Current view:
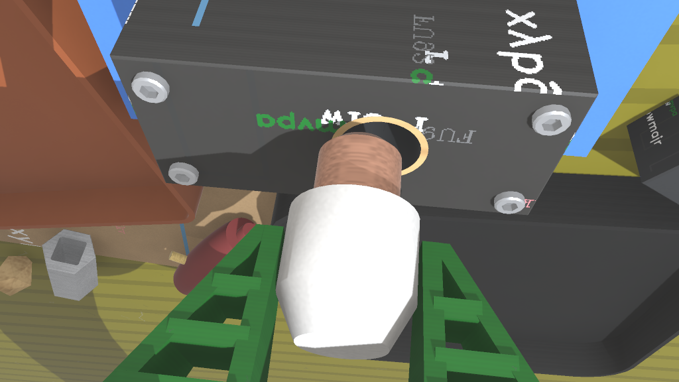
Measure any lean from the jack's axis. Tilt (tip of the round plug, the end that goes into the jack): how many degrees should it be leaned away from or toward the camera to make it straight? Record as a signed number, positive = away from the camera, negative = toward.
3.3°
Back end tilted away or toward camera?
away
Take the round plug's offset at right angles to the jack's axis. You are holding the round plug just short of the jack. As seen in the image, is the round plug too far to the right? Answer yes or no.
No
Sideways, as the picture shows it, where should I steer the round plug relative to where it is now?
Further right
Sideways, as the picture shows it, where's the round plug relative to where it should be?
Too far left
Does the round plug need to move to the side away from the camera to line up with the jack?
Yes
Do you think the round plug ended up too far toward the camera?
Yes
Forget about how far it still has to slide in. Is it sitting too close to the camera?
Yes
